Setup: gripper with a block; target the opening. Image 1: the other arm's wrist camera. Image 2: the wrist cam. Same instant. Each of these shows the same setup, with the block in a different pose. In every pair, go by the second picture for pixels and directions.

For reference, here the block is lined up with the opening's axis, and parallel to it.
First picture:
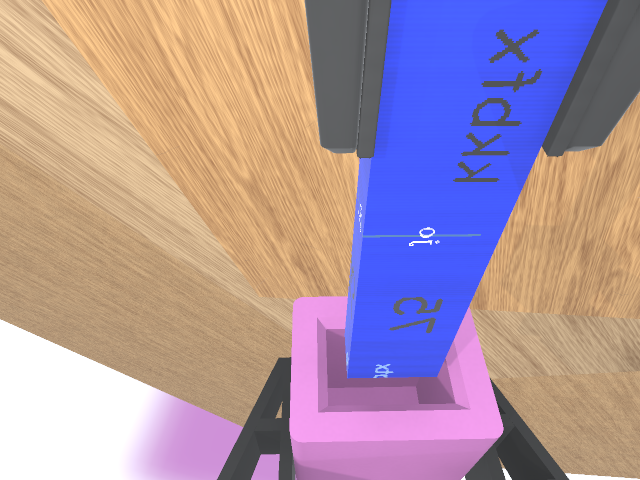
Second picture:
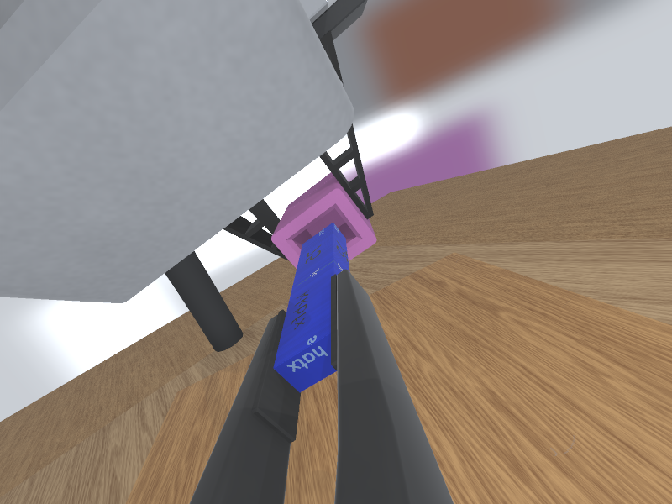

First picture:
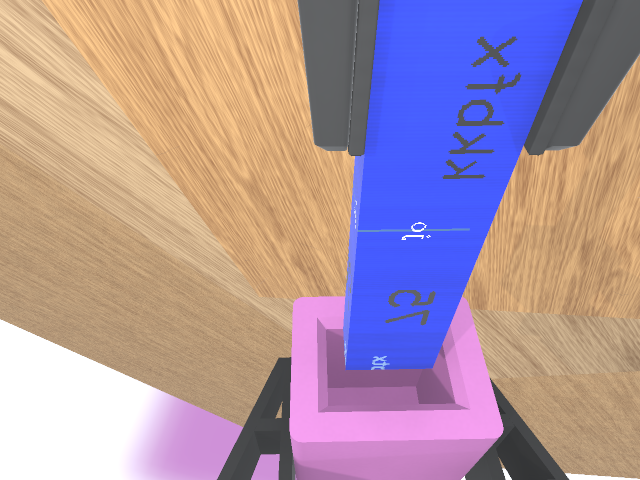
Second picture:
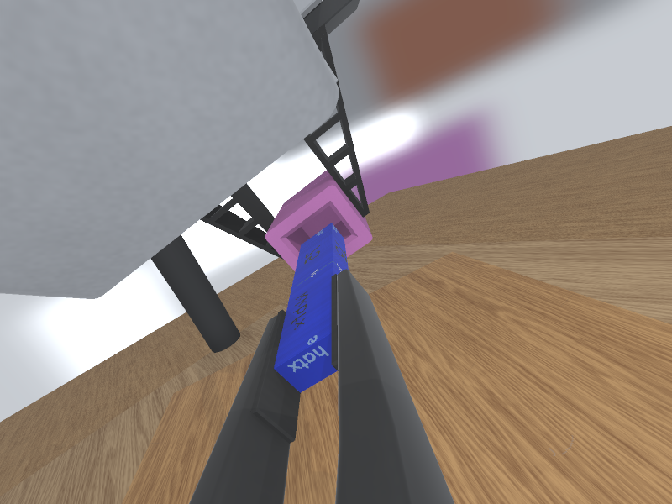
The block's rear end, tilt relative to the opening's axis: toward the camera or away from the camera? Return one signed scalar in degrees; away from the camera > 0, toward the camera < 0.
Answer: 0
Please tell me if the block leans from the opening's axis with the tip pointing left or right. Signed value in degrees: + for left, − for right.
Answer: 0
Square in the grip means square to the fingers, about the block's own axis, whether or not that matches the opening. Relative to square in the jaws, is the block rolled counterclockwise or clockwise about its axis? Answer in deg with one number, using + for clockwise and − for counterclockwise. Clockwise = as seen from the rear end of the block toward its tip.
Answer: 0
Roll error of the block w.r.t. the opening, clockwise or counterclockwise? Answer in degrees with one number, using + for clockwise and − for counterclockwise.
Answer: 0
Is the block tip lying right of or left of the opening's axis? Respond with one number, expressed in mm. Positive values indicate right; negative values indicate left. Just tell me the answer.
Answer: 2
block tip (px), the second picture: x=322, y=241

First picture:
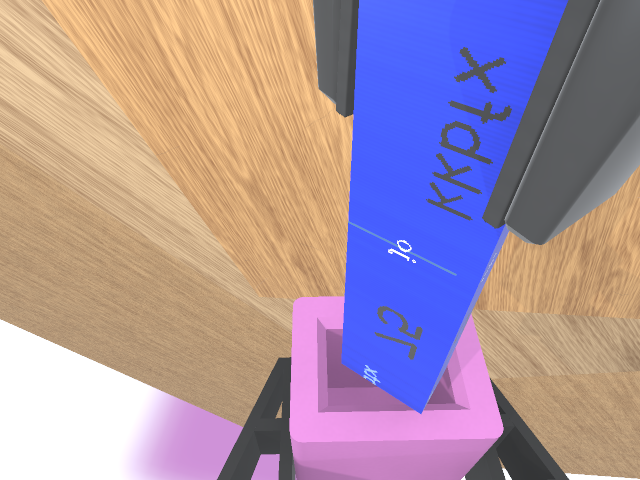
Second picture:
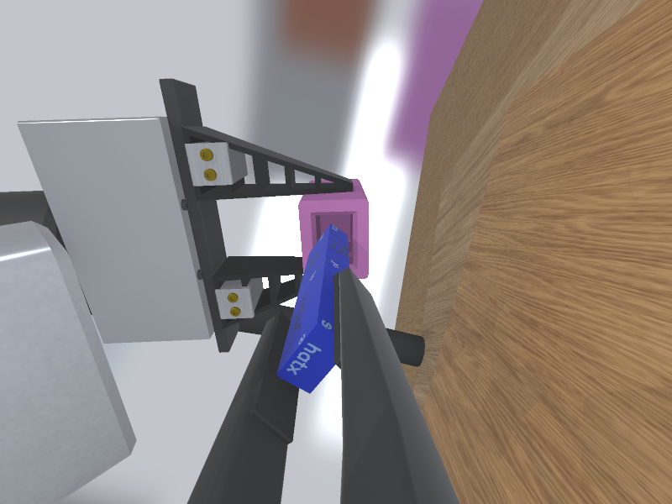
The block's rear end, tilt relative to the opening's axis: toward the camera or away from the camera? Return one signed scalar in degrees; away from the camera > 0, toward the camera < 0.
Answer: -1
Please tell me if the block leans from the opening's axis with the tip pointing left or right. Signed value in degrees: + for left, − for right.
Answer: -1
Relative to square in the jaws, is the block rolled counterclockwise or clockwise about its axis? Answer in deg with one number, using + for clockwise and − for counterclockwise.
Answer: -19
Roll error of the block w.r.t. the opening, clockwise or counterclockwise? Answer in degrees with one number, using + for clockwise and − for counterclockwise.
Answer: 36
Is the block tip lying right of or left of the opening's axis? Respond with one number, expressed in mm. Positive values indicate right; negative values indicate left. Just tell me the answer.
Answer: -3
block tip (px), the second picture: x=328, y=244

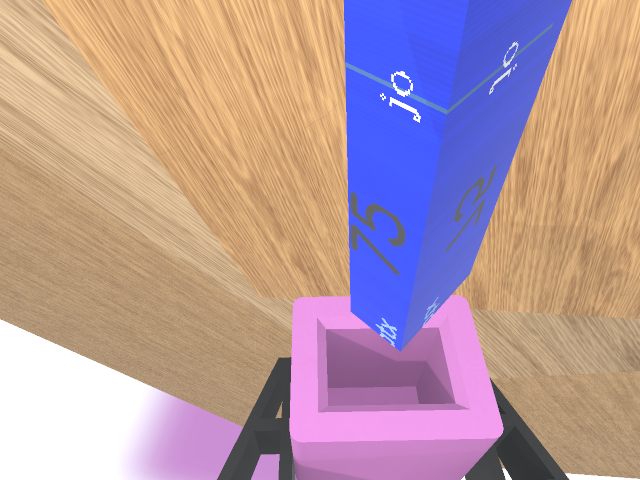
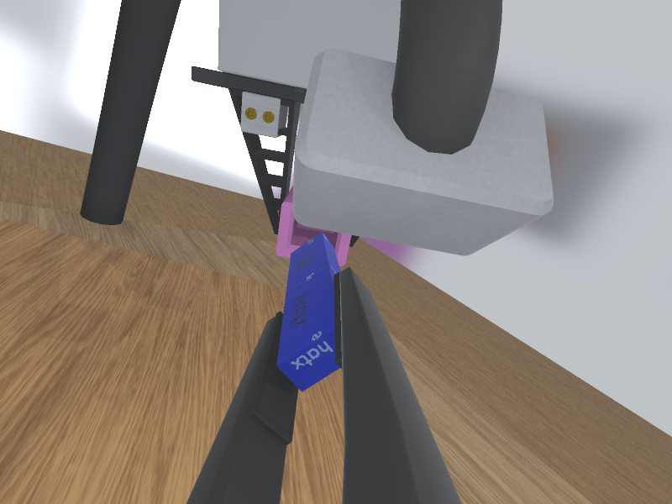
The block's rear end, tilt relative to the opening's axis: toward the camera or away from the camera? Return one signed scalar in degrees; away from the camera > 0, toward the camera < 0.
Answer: -4
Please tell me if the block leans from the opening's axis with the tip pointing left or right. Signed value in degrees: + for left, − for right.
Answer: 4
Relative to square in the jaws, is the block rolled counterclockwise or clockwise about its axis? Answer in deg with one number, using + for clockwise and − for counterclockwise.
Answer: 2
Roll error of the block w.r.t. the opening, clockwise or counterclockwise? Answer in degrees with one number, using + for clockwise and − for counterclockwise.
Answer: -45
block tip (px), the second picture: x=312, y=250

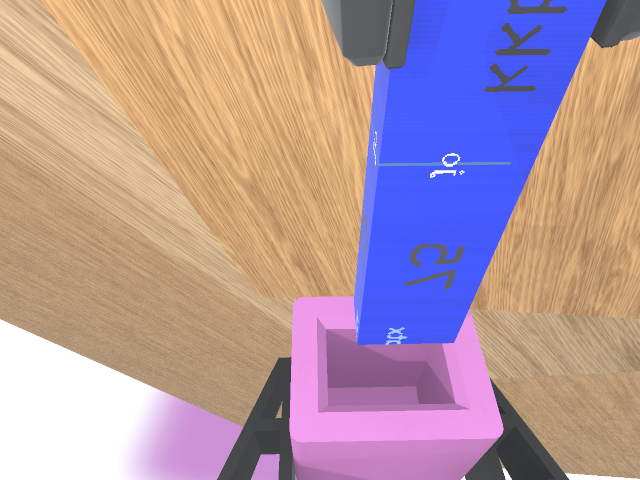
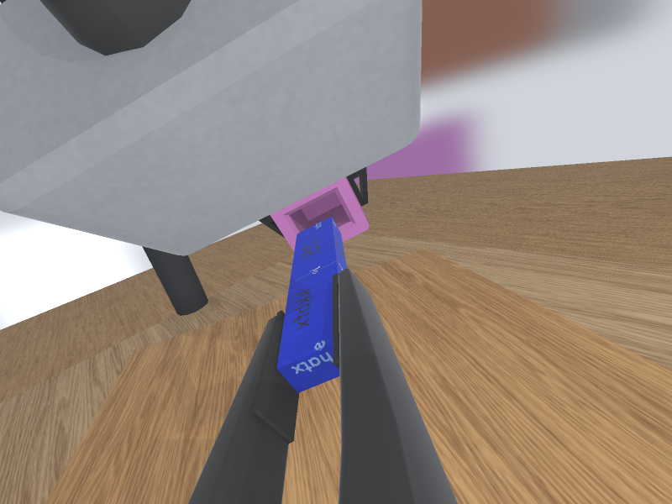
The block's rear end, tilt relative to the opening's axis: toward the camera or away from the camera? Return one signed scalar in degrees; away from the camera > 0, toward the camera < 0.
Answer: 0
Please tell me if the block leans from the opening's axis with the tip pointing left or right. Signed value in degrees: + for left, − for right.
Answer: 0
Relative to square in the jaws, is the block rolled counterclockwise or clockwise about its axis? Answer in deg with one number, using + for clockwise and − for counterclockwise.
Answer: 9
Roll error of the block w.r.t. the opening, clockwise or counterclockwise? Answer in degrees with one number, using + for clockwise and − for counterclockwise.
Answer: 0
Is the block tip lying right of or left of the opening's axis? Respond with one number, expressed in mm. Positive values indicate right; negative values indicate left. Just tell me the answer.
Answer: 0
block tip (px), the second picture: x=319, y=233

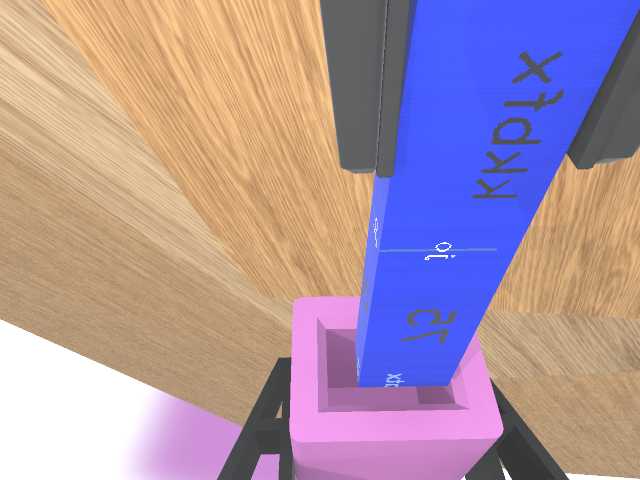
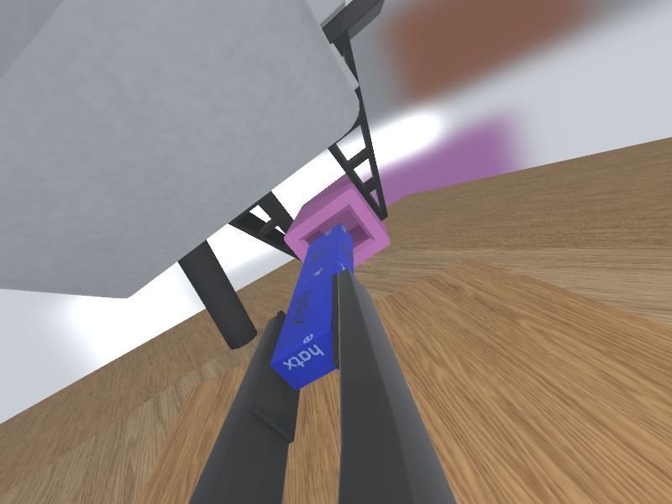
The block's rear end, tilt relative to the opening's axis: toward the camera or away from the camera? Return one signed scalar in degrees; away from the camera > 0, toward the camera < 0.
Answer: 0
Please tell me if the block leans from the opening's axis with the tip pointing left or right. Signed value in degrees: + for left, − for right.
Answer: 0
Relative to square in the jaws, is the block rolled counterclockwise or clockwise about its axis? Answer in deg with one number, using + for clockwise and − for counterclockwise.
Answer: 0
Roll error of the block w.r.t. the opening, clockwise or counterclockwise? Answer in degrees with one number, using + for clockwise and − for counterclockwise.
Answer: 0
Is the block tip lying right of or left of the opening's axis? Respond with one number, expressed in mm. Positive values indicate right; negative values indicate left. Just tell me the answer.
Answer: -2
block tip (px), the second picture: x=331, y=241
